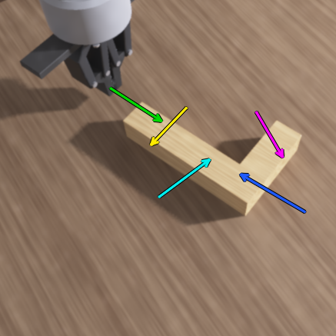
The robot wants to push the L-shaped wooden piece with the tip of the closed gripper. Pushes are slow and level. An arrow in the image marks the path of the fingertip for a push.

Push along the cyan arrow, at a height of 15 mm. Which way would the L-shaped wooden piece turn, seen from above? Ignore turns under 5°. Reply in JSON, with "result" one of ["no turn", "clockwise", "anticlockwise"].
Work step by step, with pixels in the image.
The push goes from (159, 196) to (209, 160).
In the image, it goes mostly right.
The center of mass is at (215, 157).
The push's line passes through the center of mass.
Pushing right, through the center of mass, slides it with almost no turn.
Answer: {"result": "no turn"}
